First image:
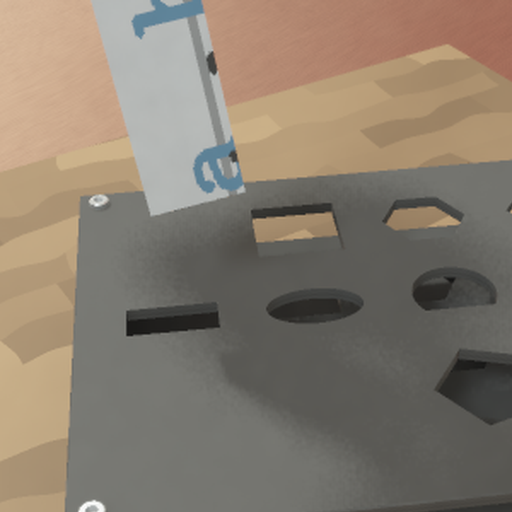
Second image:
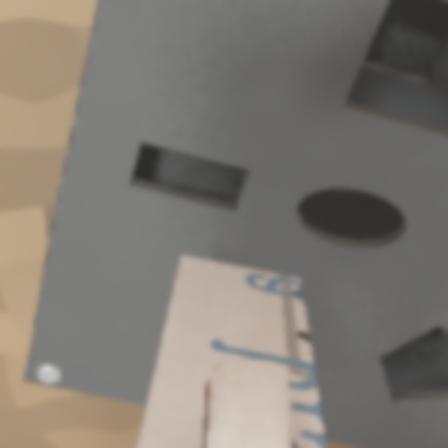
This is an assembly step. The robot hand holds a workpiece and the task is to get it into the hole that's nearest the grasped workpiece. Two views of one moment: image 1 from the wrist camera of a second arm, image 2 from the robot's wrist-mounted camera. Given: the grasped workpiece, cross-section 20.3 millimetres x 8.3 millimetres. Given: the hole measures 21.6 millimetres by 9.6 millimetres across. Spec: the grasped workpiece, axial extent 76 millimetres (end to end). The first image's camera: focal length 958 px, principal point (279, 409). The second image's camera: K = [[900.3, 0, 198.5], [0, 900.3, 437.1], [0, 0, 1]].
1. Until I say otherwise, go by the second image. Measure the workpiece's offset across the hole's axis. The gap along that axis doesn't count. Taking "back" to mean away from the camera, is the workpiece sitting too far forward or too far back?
too far back
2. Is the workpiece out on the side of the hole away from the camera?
Yes
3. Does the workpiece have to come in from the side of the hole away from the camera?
Yes
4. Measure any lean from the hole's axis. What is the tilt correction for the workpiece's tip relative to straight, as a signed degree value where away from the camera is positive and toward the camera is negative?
-19°
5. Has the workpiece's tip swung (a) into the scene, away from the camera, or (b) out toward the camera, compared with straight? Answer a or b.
a
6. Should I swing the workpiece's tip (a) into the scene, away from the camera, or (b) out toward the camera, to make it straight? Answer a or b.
b
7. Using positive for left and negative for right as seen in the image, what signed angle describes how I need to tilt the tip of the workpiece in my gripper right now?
3°
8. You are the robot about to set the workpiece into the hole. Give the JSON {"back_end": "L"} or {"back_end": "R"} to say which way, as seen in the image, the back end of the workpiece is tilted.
{"back_end": "L"}
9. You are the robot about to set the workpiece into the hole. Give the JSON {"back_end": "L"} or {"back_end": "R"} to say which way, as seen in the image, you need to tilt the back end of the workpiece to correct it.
{"back_end": "R"}
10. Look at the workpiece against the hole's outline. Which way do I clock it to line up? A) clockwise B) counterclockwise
A
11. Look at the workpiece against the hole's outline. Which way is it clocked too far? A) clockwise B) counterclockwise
B
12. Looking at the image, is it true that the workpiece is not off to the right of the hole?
No
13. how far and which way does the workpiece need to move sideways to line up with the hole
7.6 mm left
